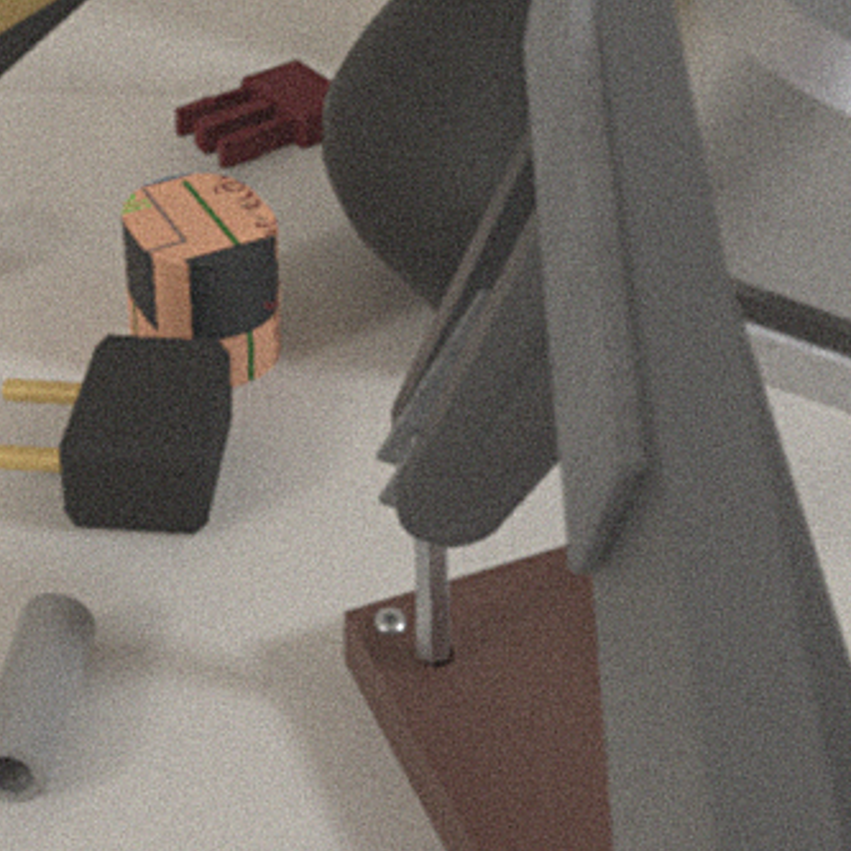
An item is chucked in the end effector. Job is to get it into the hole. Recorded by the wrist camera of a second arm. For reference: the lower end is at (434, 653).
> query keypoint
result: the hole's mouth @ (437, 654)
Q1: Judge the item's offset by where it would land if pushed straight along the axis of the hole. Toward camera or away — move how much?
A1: 1.7 mm away from the camera.

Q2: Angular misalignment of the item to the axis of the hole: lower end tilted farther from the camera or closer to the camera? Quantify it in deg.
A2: 10 deg closer

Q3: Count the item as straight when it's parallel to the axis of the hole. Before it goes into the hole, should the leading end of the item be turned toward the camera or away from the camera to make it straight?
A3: away

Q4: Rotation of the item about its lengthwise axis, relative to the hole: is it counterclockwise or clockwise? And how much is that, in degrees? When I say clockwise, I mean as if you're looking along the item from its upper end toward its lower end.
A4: 3 deg clockwise
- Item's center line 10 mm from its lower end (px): (432, 597)
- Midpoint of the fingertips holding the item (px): (424, 494)
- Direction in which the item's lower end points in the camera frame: [0.04, 0.95, 0.31]
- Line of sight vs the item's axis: 54 deg
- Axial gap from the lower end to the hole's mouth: 1.8 mm
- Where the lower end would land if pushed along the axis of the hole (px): (433, 662)
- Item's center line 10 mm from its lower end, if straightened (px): (435, 605)
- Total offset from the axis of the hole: 1.8 mm
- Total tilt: 10 deg
